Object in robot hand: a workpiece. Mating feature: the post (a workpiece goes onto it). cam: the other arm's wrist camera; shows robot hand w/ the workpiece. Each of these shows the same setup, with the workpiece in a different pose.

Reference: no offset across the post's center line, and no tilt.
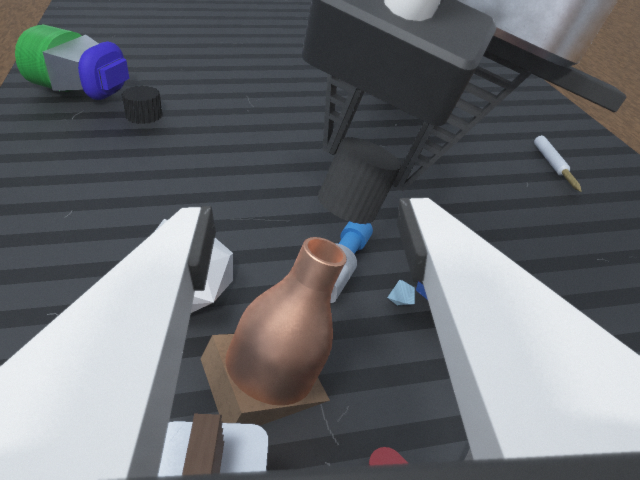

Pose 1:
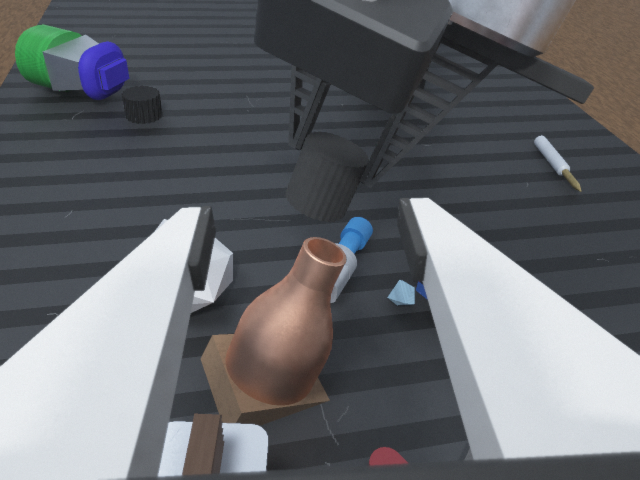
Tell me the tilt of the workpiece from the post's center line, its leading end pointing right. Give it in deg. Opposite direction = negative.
0.7
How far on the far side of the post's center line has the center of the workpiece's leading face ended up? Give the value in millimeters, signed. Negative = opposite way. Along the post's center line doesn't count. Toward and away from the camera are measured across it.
-6.6
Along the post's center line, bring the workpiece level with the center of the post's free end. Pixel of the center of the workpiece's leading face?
(296, 245)

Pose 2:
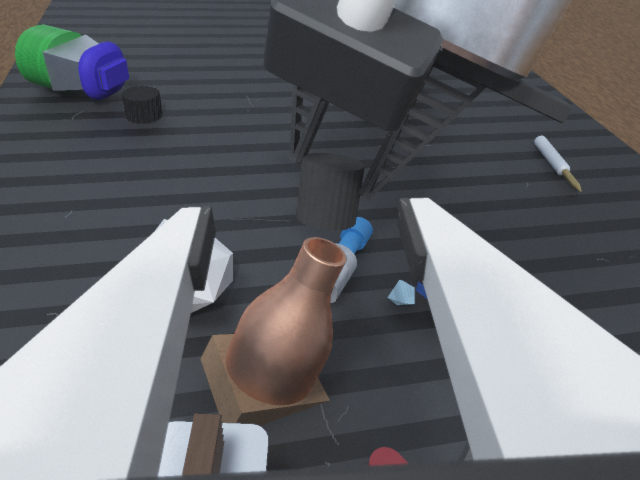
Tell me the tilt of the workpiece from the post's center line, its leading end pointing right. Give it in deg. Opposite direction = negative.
15.8
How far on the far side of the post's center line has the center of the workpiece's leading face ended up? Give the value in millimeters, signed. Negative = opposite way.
0.9
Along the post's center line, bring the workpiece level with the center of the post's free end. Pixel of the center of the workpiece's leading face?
(314, 244)

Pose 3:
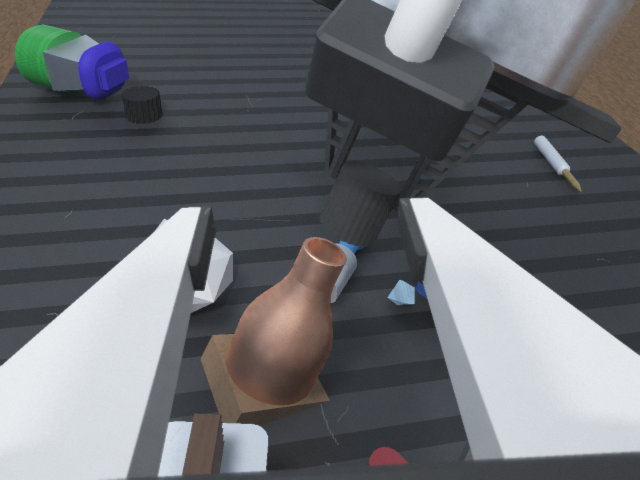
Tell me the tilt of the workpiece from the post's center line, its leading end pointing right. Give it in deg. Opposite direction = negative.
0.0
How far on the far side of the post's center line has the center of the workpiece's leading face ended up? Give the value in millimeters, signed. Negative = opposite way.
-0.4
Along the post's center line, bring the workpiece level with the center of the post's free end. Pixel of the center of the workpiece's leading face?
(334, 255)

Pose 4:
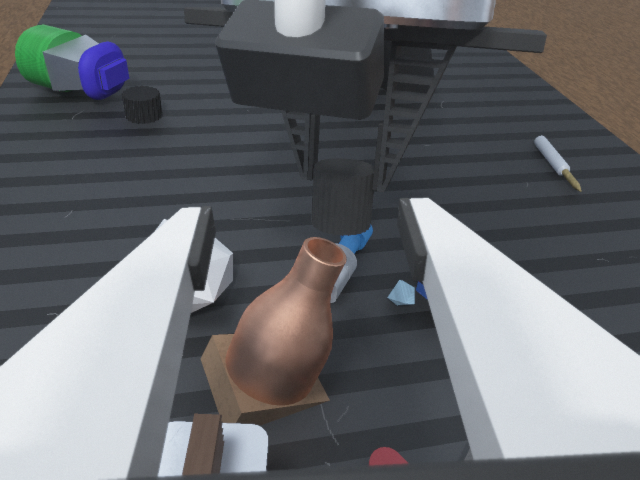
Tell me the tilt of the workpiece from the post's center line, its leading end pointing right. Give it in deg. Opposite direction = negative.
19.2
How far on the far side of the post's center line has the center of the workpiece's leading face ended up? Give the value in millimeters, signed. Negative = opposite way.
5.0
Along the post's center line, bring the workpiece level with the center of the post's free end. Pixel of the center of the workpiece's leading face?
(329, 246)

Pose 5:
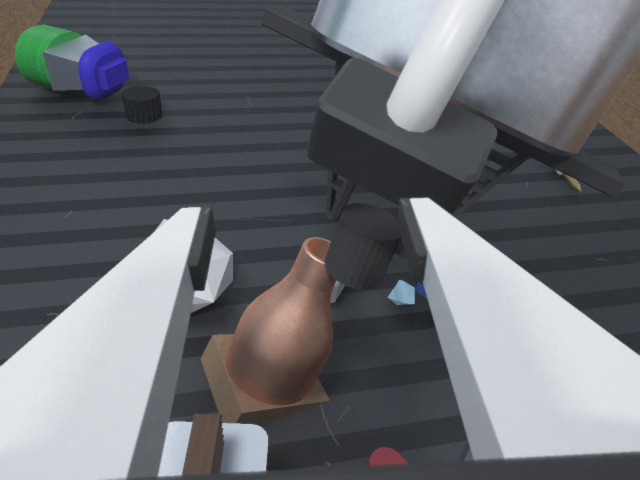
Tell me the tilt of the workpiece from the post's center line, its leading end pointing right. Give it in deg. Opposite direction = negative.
4.8
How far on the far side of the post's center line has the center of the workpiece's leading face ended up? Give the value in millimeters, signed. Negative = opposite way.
-6.7
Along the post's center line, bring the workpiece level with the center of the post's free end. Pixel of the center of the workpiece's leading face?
(352, 272)

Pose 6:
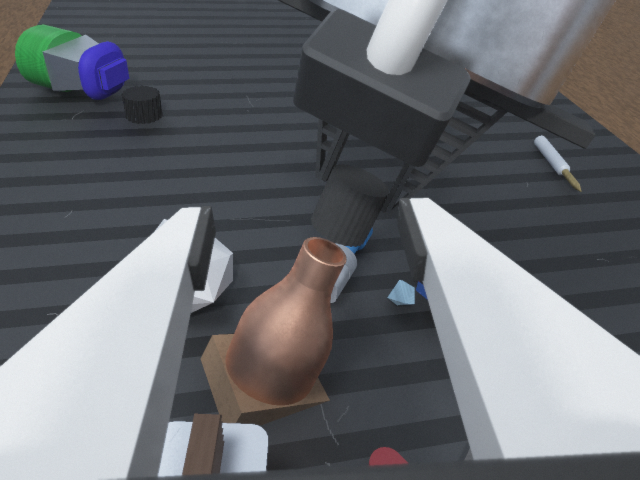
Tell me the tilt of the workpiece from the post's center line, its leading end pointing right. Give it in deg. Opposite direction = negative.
0.0
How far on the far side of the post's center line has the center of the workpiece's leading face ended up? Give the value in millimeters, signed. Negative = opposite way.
6.4
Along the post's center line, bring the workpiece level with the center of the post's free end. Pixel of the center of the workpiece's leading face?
(330, 245)
